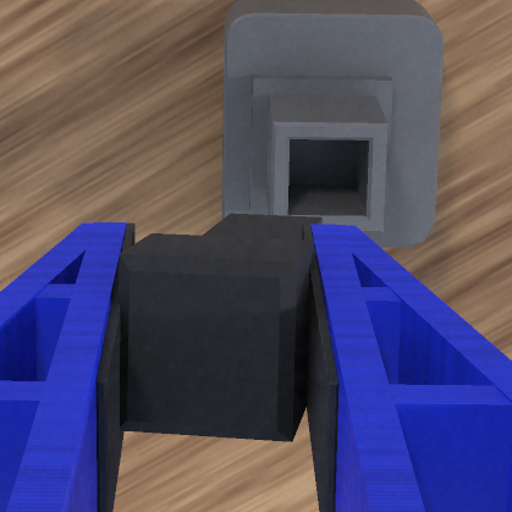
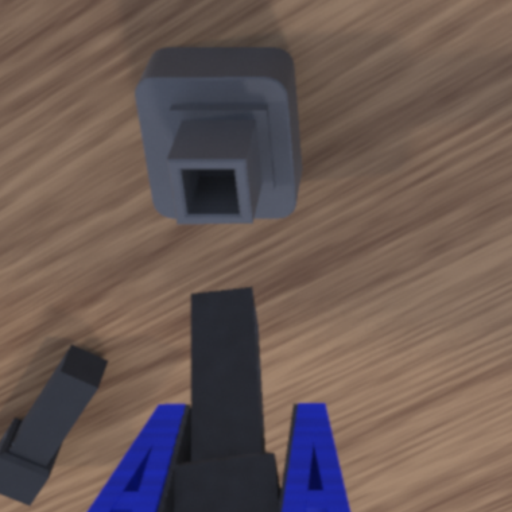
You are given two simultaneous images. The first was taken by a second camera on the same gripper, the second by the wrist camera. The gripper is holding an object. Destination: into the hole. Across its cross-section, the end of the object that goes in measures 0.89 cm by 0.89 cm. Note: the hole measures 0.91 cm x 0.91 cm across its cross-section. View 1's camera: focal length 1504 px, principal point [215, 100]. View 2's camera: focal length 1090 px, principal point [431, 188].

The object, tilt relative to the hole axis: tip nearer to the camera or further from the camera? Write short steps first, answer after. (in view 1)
Tip at [275, 261]
30 mm back along its center line: [228, 318]
If it were straight, that would be at [288, 395]
The difference has a component of 80.3 px nearer to the camera
At about 12.22 px/mm, that's 80.3 / 12.22 = 6.6 mm
Its rear end leans asin(6.6 / 30) = 13° that way, so its tip points further from the camera
So: further
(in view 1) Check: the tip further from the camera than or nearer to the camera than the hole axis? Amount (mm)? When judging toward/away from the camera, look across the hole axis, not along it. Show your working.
View 1: tip at [275, 261], hole at [328, 179]
View 2: tip at [225, 309], hole at [210, 193]
Let g be the gap along the axis, d the offset away from view 1's camera, and s the offset to the right in view 1
s ≈ -7.0 mm
In view 1 it looks 6.5 mm out along the axis: 0.3 g + 0.95 d + 0.06 s = 6.5
In view 2 it looks 15.9 mm out along the axis: 0.57 g - 0.71 d + 0.42 s = 15.9
Solving: g = 30.2 mm, d = -2.3 mm
So: nearer, 2.3 mm
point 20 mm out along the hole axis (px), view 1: [341, 235]
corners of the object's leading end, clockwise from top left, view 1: [230, 213], [322, 217], [319, 309], [228, 304]
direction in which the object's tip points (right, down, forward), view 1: [0.16, -0.04, 0.99]
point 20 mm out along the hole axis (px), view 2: [188, 263]
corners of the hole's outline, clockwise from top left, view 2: [180, 170], [234, 170], [239, 215], [186, 215]
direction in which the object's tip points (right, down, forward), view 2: [-0.16, -0.69, 0.71]
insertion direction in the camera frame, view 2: [0.00, -0.54, 0.84]
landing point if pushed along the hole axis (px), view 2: [252, 197]
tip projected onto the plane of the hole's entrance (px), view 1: [266, 171]
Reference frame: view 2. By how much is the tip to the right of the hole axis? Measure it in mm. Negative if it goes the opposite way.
7.1
